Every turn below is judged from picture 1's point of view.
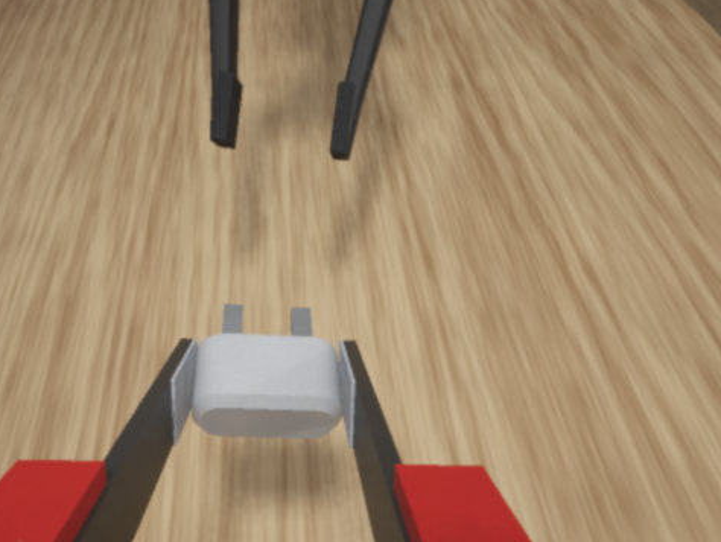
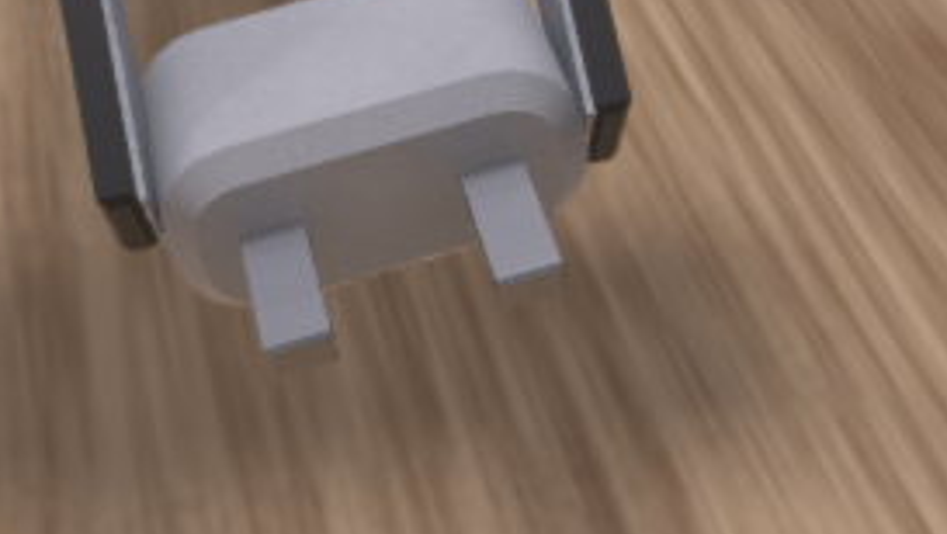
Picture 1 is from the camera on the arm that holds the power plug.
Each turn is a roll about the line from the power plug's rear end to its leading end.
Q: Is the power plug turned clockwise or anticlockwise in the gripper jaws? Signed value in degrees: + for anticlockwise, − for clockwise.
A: -5

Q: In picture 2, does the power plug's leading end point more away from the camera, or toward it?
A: Toward
